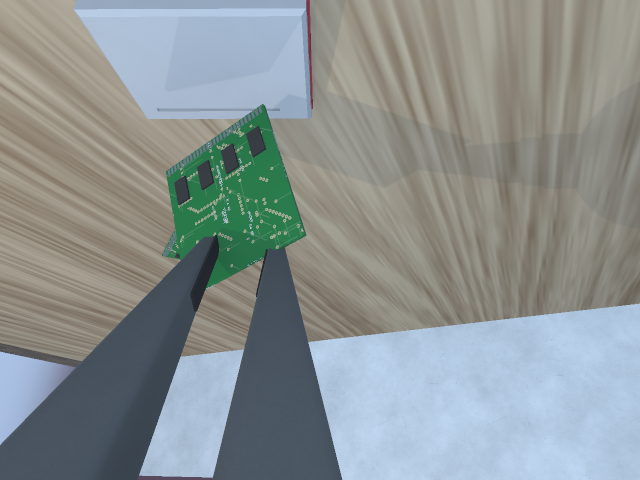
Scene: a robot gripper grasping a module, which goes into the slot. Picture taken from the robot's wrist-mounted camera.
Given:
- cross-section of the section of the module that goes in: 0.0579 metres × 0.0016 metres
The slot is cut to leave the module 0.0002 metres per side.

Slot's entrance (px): [218, 109]
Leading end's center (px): [212, 139]
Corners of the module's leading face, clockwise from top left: [166, 170], [261, 104], [263, 106], [169, 171]
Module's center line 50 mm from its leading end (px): [235, 235]
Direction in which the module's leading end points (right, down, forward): [-0.29, -0.86, 0.41]
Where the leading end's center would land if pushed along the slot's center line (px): [216, 103]
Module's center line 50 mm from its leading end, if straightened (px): [202, 245]
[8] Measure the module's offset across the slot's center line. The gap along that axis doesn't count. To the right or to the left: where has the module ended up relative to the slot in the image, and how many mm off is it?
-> To the left, 1.2 mm
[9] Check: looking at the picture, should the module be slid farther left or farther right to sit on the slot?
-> Farther right
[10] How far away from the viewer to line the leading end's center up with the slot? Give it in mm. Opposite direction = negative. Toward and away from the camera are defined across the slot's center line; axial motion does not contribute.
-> 4.8
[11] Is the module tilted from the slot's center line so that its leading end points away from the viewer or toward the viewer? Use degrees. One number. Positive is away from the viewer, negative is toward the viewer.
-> 11
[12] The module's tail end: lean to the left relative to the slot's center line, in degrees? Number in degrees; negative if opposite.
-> -14
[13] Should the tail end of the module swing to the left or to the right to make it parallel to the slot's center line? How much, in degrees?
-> Left, 14 degrees
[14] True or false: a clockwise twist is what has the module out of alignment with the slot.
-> False
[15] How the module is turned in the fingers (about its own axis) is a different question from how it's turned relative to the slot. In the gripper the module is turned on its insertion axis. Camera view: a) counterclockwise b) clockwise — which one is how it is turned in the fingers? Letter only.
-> a
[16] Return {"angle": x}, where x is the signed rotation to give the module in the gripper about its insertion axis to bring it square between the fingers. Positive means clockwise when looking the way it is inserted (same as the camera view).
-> {"angle": 28}
